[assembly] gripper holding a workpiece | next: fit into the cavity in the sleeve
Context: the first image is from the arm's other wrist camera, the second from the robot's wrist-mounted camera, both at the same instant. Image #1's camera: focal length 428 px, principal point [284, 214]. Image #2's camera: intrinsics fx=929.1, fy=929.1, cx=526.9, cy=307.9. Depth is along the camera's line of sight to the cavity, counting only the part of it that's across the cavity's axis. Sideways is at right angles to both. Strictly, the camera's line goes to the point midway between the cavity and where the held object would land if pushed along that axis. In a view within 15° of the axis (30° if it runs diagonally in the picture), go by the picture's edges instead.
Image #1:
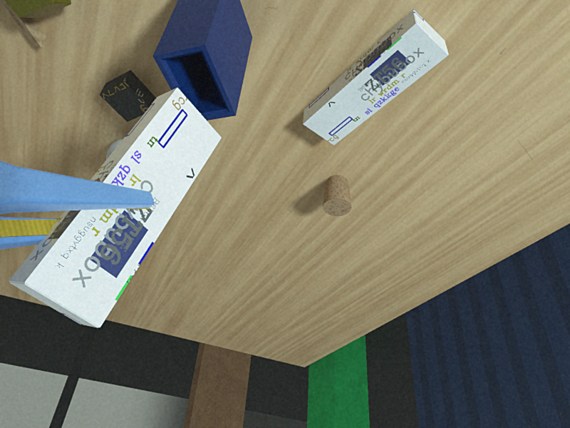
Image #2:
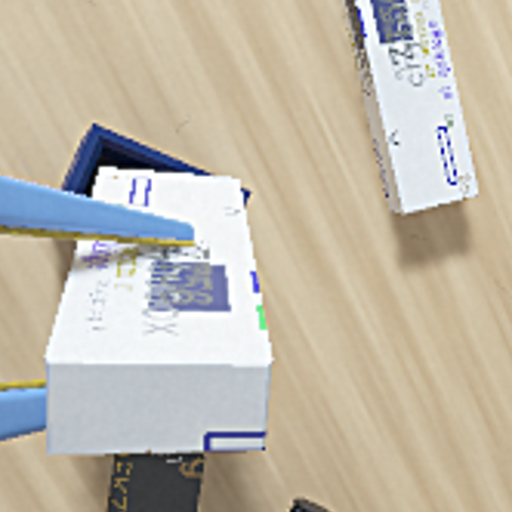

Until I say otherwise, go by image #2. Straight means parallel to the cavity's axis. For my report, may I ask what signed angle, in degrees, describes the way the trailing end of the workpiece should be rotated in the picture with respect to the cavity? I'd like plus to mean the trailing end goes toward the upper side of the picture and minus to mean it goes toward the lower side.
+16°
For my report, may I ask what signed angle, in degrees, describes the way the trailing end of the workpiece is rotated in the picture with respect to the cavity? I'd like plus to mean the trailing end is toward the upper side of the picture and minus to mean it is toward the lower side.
-16°
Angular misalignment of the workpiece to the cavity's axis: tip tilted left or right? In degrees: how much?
Right, 8°
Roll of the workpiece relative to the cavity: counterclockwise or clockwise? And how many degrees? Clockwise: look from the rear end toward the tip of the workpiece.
Counterclockwise, 21°
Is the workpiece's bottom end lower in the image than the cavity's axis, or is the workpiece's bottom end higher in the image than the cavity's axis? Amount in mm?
Higher, 0.6 mm
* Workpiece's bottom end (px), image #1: [190, 116]
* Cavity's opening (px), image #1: [196, 87]
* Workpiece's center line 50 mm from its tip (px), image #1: [117, 218]
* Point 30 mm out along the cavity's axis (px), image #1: [180, 137]
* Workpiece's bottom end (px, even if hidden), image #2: [170, 204]
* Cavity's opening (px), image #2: [155, 206]
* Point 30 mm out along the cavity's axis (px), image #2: [172, 208]
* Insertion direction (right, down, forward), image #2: [-0.46, -0.12, 0.88]
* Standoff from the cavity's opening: 17.9 mm
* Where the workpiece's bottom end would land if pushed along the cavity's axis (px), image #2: [160, 203]
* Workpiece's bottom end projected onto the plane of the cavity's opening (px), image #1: [199, 88]
